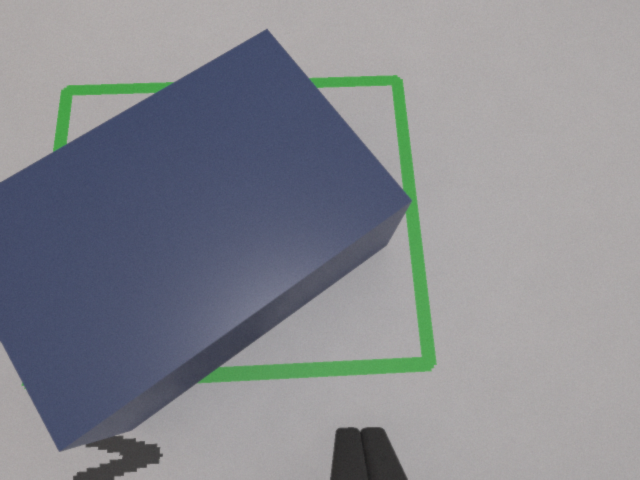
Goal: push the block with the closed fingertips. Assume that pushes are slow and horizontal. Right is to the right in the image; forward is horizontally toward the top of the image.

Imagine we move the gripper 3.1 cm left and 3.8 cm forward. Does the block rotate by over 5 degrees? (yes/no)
no
